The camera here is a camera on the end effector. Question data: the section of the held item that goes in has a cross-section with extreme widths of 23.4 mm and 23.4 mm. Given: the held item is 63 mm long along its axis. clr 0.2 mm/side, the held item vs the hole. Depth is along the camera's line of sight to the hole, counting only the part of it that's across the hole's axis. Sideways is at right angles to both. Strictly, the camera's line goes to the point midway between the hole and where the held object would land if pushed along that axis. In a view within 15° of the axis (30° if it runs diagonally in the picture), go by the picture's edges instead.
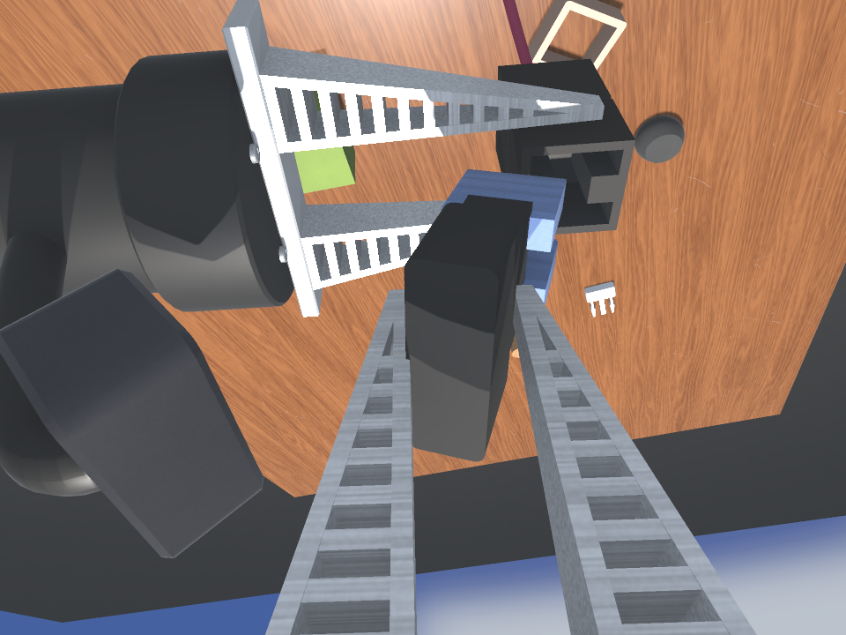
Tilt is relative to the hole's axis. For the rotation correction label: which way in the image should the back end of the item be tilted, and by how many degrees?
Right, 13.3°

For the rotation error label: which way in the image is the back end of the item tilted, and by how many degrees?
Left, 13.3°

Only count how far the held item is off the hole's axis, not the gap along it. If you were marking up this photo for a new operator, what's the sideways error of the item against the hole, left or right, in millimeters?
Left, 16 mm

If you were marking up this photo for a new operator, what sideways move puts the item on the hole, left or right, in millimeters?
Right, 16 mm

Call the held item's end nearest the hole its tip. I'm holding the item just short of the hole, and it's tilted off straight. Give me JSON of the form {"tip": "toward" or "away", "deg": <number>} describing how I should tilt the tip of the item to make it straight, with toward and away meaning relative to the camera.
{"tip": "toward", "deg": 18.2}

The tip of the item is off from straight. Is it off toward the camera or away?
away

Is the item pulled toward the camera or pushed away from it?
pulled

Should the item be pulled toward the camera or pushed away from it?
pushed

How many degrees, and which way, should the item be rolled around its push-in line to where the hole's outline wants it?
1.7° counterclockwise.

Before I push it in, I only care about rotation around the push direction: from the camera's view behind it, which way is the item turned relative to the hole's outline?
Clockwise
